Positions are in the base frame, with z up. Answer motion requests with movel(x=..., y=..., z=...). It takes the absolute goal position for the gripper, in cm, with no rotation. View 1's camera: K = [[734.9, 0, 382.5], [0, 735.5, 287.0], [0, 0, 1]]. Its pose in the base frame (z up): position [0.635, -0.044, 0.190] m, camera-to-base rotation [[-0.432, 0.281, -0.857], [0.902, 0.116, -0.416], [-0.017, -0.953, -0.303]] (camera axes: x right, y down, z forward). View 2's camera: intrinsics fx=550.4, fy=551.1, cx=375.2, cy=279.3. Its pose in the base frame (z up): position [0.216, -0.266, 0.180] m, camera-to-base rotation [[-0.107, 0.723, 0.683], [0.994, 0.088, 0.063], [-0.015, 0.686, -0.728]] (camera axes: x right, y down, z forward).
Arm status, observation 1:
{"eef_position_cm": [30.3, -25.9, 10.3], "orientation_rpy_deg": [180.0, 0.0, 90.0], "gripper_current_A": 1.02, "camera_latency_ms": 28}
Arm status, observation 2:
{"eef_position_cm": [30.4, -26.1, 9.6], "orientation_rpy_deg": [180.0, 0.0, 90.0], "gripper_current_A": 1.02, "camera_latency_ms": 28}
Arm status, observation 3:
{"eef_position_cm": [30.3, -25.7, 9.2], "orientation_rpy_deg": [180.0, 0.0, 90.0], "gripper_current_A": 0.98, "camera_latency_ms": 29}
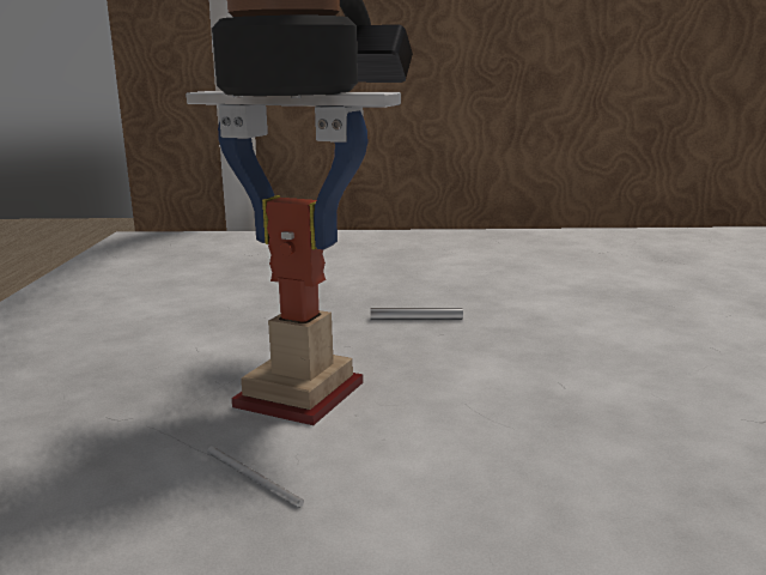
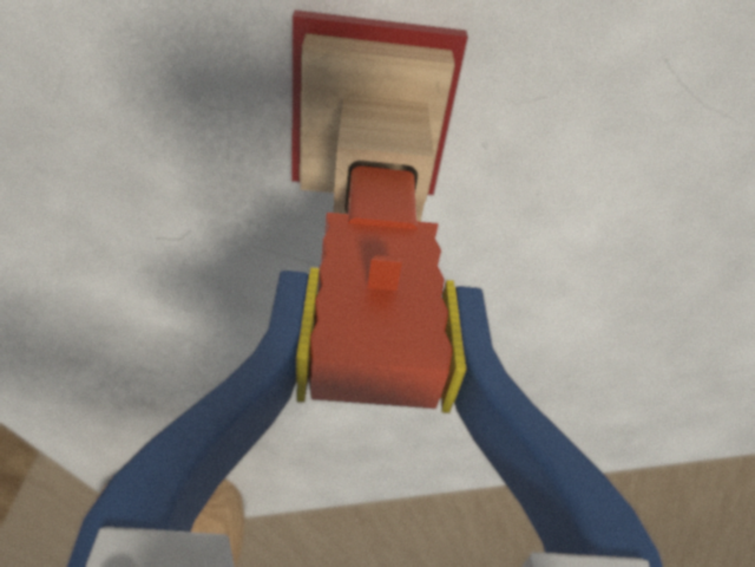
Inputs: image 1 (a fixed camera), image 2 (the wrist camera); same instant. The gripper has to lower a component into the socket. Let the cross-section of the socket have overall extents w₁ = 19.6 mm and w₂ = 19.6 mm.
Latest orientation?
[180.0, 0.0, 90.0]
